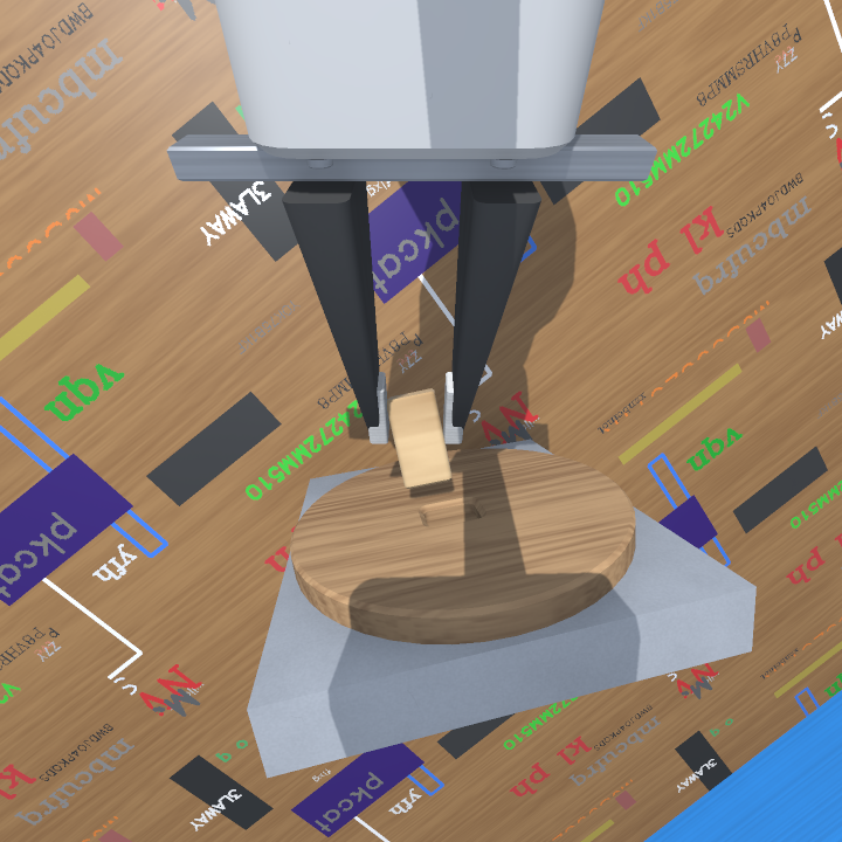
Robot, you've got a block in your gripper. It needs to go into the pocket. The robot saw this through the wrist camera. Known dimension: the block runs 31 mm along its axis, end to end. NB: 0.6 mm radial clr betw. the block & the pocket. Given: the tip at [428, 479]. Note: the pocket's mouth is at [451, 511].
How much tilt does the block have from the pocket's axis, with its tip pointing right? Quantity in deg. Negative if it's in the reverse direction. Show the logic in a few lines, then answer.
Tip at [428, 479]
30 mm back along its center line: [410, 397]
If it were straight, that would be at [417, 397]
The difference has a component of 6.6 px left
At about 2.93 px/mm, that's 6.6 / 2.93 = 2.3 mm
Its back end leans asin(2.3 / 30) = 4° that way, so its tip points right
Answer: 4
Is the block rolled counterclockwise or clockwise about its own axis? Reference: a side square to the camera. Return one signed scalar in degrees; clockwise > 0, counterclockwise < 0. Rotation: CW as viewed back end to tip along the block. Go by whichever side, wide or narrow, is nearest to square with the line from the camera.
4
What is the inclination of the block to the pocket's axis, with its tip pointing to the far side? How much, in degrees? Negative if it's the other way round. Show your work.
If it were straight, the block would be seen about 68° from end-on
It's seen about 73° from end-on
Its back end leans 73 - 68 = 5° to the far side, so its tip points to the near side
Answer: -5
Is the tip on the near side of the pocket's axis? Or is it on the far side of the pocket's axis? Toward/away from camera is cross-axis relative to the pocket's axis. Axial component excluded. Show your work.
Tip at [428, 479], pocket at [451, 511]
Gap along the axis ≈ 8.3 mm
Pushed straight in, it lands at [431, 501]
Its miss has a component of 12.5 px to the far side
Scale that way ≈ 1.27 px/mm
Offset = 12.5 / 1.27 = 9.8 mm
Answer: far side
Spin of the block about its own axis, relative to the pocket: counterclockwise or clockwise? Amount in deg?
clockwise, 9 degrees
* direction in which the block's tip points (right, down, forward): [0.21, 0.96, 0.16]
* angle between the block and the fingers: 39 degrees
